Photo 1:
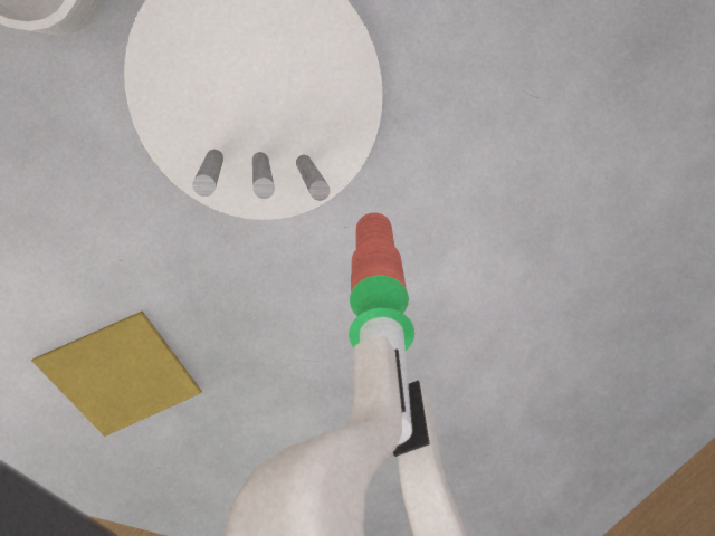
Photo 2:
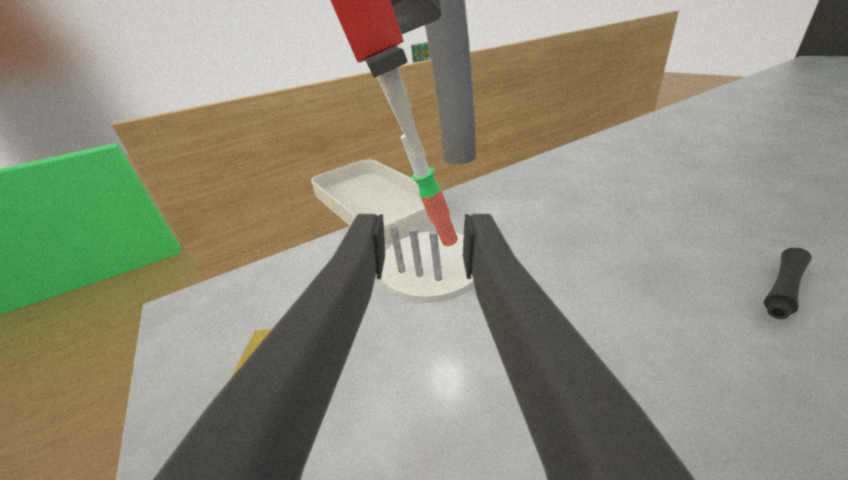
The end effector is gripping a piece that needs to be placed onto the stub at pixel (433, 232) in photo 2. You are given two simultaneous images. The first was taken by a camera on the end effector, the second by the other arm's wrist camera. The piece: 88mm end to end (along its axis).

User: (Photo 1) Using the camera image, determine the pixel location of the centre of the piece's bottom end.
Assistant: x=373, y=228
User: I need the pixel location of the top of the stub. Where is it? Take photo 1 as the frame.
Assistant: x=319, y=190
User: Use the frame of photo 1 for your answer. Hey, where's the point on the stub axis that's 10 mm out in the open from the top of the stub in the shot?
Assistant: x=324, y=198
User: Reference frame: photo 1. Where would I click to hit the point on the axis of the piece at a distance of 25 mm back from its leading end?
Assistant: x=376, y=263
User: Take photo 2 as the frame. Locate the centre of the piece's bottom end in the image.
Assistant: x=450, y=241
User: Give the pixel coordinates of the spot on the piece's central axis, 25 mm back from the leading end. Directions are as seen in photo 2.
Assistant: x=439, y=215
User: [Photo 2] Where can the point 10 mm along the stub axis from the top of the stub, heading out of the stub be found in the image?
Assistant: x=432, y=221
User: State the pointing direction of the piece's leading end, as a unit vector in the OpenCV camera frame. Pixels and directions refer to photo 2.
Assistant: [0.35, 0.77, 0.54]
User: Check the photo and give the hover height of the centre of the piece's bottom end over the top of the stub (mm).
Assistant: 2.9
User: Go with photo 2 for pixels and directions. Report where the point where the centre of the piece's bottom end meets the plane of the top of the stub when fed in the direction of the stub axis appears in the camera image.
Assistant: x=450, y=244
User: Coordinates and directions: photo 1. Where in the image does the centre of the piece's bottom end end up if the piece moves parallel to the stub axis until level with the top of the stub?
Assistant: x=371, y=226
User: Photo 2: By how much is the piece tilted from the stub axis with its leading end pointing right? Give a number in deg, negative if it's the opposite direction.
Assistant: 14
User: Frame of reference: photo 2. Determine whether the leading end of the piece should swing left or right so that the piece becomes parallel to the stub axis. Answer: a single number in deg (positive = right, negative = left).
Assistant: -14
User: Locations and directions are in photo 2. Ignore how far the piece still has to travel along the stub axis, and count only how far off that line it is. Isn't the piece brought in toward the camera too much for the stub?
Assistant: Yes
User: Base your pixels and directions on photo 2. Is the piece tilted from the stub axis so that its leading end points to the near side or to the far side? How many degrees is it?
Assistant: 1 deg to the far side
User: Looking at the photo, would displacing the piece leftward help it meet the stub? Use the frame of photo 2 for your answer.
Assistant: Yes
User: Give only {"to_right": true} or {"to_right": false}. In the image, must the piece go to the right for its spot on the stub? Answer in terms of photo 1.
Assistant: {"to_right": false}
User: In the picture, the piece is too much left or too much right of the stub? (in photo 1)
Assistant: Too much right
